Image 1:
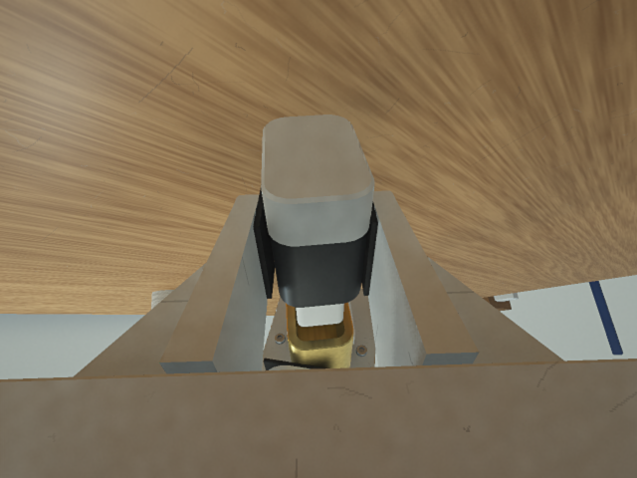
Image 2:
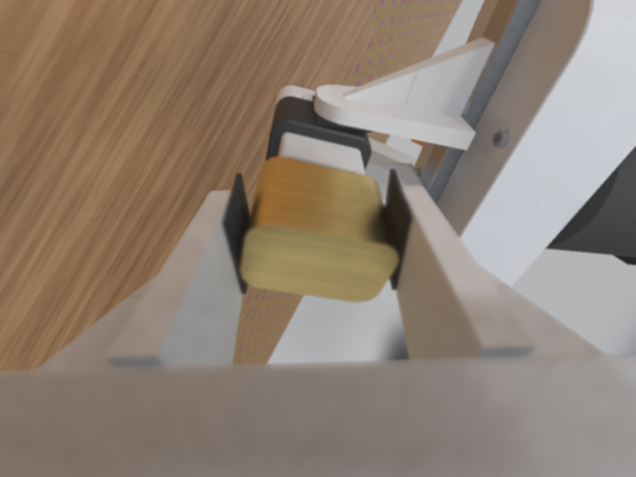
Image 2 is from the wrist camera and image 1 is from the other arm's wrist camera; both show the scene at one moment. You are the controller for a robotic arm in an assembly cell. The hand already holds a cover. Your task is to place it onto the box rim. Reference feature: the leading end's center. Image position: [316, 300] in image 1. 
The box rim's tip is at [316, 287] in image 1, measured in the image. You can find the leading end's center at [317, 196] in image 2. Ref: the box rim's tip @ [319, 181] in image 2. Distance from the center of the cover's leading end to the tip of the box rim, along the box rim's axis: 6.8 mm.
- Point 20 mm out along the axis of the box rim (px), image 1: [317, 326]
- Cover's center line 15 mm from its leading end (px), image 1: [317, 328]
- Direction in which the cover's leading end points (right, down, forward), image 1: [-0.01, -0.72, -0.70]
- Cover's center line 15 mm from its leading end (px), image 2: [317, 236]
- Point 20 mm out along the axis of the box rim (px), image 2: [320, 230]
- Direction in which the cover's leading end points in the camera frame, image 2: [-0.01, -0.67, 0.74]
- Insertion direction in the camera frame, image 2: [-0.02, -0.67, 0.74]
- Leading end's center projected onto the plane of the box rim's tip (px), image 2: [316, 181]
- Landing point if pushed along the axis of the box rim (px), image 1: [316, 285]
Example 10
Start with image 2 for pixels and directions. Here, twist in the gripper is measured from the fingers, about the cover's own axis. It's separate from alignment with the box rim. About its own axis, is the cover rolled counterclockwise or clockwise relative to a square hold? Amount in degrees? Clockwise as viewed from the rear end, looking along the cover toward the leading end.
16 degrees clockwise
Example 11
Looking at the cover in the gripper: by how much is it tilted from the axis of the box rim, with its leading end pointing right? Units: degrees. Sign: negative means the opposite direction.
0
